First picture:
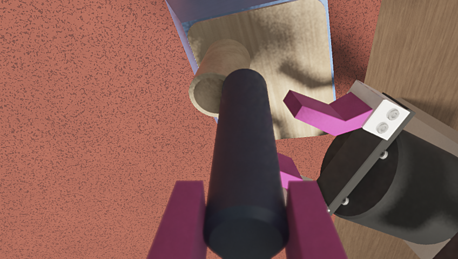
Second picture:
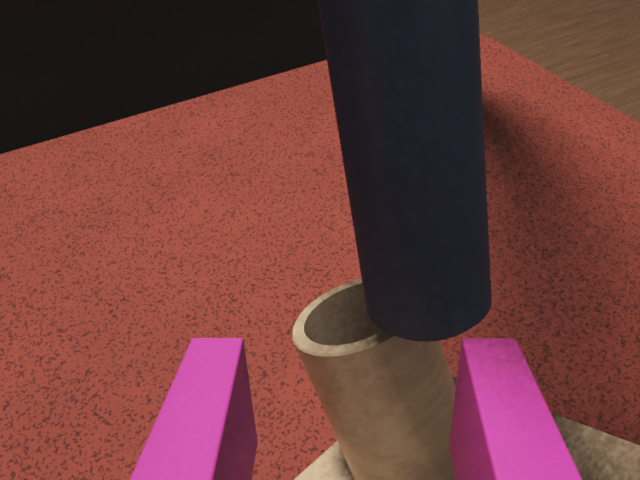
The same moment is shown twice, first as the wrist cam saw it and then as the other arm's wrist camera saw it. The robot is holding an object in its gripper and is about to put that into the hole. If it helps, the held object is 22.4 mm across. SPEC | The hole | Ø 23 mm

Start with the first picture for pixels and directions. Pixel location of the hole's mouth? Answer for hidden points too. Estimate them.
(214, 96)
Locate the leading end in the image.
(244, 88)
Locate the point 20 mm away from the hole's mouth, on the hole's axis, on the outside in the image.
(205, 119)
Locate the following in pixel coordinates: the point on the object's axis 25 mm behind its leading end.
(244, 112)
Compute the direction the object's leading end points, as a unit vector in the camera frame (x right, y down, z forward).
[0.04, -0.54, 0.84]
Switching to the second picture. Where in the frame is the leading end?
(428, 310)
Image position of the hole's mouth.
(356, 310)
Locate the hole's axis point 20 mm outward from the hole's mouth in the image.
(323, 225)
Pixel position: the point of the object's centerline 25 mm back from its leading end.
(415, 184)
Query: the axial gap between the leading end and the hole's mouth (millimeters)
1.9
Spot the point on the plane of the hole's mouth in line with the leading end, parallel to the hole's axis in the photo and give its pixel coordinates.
(431, 319)
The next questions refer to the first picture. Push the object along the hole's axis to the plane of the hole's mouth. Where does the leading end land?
(245, 85)
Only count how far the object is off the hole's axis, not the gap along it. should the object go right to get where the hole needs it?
no
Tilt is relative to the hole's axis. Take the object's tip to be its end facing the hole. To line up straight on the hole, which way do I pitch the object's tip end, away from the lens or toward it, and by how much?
Toward the lens, 10°
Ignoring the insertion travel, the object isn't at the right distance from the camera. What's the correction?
Move it farther from the camera.
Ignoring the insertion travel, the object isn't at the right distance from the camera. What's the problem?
It's too close to the camera.
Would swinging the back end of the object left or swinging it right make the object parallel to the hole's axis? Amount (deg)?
6° left
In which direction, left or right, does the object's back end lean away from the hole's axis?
Right
